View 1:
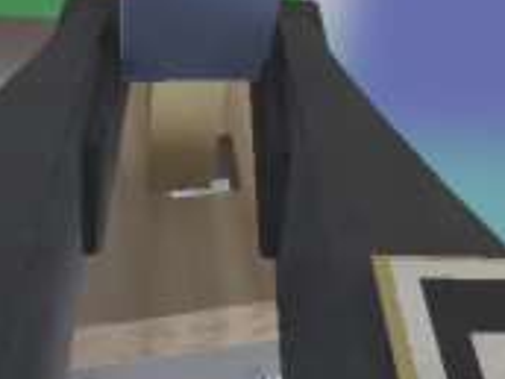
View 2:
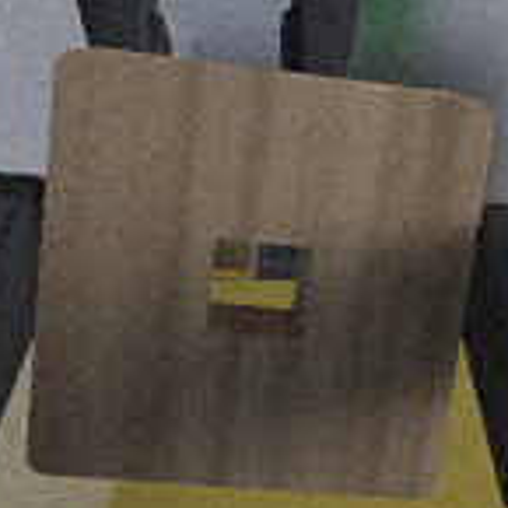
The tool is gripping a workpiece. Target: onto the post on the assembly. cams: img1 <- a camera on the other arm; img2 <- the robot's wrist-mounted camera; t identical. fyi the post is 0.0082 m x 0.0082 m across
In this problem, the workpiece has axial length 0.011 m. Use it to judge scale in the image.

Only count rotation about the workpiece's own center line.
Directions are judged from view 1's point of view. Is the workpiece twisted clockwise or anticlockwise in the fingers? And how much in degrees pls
Anticlockwise, 3 deg
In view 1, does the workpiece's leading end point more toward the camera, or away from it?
Toward
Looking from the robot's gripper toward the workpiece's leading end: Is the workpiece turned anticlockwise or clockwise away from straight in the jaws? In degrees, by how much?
Clockwise, 3 deg
